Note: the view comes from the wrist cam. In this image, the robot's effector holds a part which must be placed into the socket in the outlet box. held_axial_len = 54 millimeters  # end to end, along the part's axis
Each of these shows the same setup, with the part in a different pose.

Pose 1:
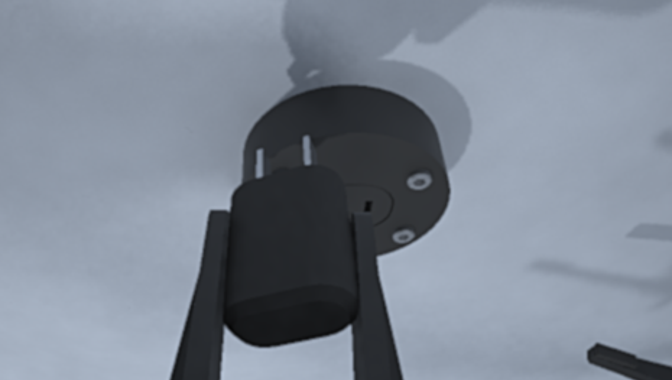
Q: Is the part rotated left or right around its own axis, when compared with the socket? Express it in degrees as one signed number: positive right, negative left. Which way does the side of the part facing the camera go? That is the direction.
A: -20.2
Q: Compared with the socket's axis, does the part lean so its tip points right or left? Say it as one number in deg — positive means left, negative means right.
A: 0.9

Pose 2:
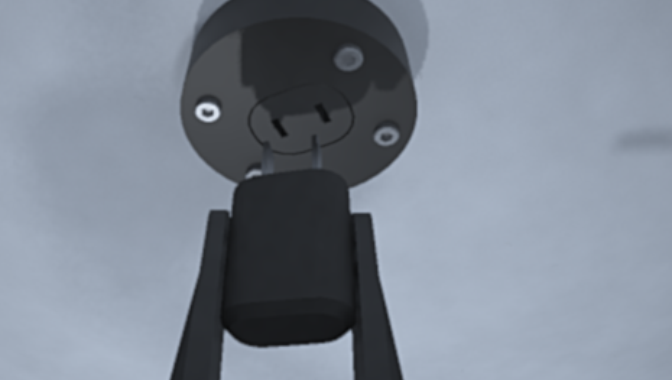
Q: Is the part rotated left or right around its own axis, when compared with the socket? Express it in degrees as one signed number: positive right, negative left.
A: 14.1
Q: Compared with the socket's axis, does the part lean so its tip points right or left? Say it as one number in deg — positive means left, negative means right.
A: -0.4

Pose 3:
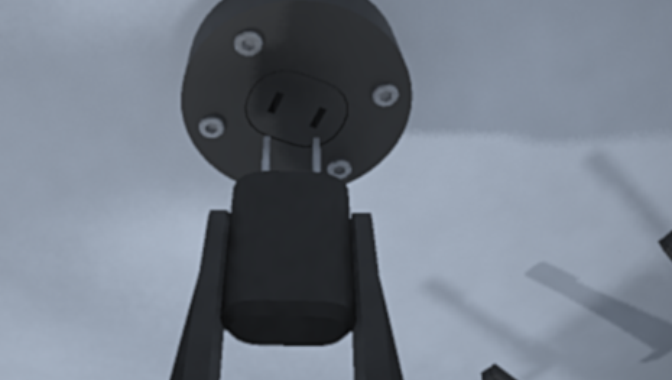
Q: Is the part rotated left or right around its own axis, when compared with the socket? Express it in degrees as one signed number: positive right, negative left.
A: -23.1
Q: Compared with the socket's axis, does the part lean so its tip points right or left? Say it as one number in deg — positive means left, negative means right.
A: -3.0

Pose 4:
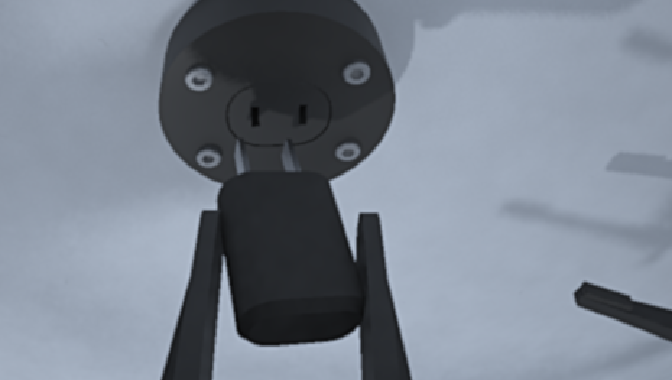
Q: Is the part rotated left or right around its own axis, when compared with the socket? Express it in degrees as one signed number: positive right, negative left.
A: 10.8
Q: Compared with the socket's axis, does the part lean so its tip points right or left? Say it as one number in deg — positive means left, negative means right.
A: 6.7

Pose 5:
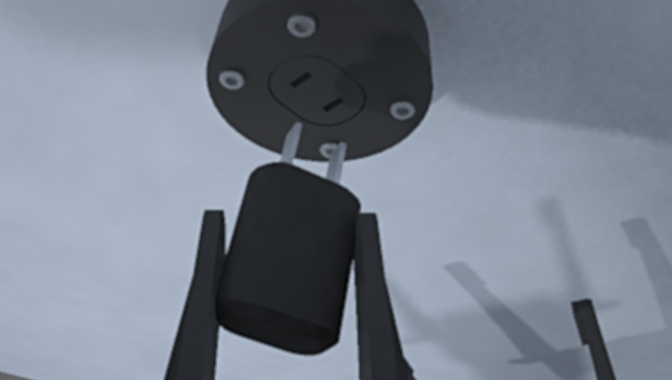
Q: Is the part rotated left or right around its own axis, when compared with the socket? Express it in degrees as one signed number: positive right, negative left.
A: -19.0
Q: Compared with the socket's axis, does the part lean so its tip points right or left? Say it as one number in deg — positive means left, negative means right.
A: -4.8

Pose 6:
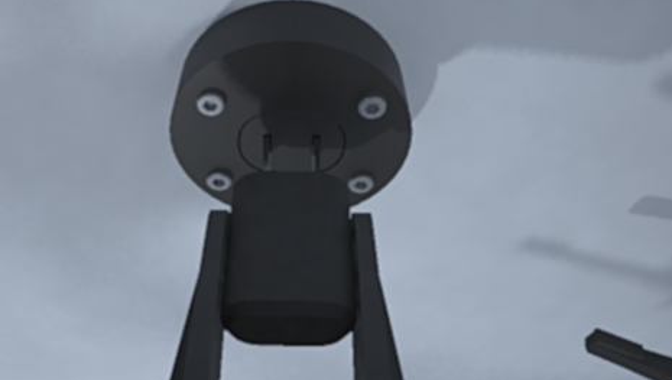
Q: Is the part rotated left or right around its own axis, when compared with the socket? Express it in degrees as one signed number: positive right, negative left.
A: 0.0
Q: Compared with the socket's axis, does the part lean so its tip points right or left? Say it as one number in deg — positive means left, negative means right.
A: 0.0
